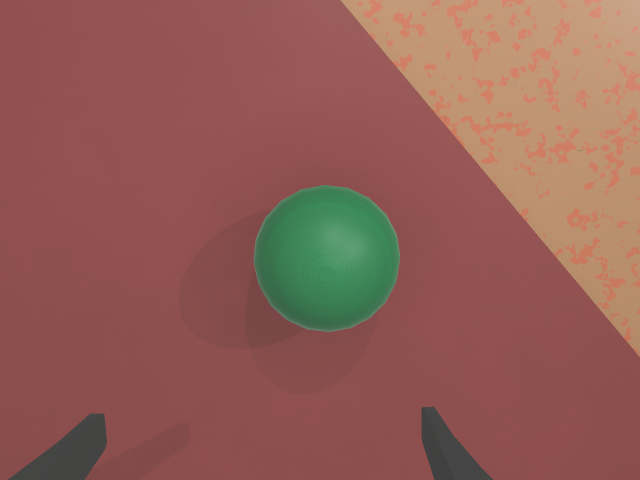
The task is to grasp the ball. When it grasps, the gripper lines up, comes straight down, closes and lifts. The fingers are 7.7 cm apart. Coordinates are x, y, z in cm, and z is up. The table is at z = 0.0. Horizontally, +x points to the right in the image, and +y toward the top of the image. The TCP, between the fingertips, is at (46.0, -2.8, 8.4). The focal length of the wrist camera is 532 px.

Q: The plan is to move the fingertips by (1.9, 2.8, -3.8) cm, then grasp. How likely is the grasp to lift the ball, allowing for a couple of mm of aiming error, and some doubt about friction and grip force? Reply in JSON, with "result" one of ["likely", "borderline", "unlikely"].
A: {"result": "unlikely"}
